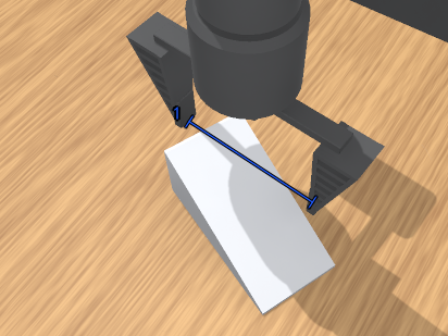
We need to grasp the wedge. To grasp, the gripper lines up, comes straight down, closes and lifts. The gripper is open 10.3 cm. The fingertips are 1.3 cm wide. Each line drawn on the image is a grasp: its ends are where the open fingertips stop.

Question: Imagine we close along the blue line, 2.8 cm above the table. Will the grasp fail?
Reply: Yes.
